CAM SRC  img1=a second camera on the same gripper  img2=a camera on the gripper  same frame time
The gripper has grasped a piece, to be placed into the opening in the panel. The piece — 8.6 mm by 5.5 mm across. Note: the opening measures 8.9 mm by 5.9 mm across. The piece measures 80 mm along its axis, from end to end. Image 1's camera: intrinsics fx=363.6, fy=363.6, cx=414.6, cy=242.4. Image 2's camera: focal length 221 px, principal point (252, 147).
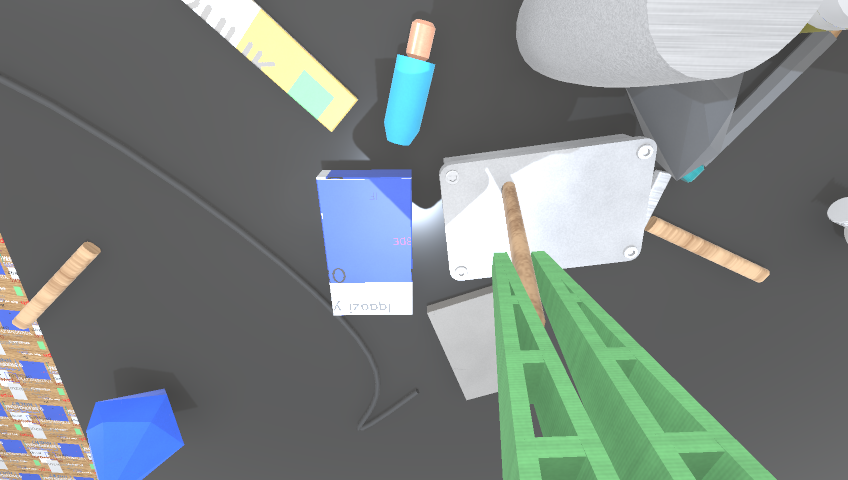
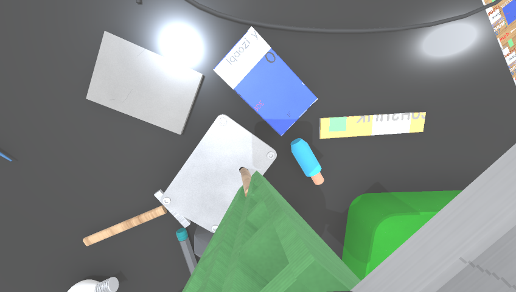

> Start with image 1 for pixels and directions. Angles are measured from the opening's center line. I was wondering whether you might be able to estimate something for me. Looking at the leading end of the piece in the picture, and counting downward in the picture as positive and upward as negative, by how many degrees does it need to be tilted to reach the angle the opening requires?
+8.8°
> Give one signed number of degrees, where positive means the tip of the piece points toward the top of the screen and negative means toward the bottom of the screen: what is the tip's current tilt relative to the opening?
8.8
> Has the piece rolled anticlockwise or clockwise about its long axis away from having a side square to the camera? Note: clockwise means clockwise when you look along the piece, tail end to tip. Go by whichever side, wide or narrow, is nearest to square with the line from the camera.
clockwise
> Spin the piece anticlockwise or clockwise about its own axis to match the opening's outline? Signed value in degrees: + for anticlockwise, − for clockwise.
6.3
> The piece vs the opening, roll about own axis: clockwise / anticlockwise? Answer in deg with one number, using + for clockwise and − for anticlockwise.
6.3
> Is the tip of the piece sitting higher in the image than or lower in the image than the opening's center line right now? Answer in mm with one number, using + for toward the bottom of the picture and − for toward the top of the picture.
-1.0
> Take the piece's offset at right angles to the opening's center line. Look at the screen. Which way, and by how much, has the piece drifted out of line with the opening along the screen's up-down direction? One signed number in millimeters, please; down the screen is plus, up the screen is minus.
-1.0 mm
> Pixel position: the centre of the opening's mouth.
(508, 191)
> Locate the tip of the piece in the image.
(508, 190)
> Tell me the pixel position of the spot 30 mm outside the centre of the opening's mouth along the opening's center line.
(527, 216)
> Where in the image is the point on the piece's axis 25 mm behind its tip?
(513, 219)
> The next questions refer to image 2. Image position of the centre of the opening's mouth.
(243, 171)
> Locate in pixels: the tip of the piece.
(245, 172)
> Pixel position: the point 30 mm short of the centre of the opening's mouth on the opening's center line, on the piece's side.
(246, 185)
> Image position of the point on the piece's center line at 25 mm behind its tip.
(246, 177)
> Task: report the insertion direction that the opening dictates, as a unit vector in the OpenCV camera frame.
[-0.10, -0.24, 0.97]
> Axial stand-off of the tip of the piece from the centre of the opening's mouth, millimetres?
0.9 mm
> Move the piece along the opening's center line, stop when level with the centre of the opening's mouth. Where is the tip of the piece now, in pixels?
(244, 171)
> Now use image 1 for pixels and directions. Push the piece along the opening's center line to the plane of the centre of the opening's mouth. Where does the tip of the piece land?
(508, 189)
